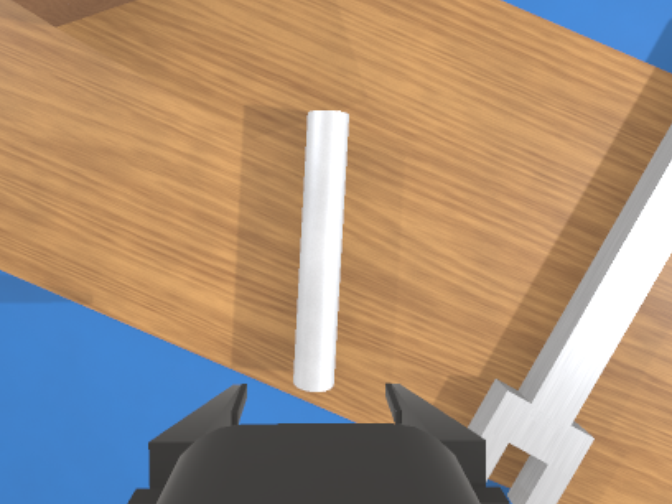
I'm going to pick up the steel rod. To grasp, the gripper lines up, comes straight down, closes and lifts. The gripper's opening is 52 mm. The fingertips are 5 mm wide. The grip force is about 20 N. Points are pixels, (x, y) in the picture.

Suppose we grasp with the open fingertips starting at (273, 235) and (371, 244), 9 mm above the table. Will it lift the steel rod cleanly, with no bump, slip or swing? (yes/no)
yes
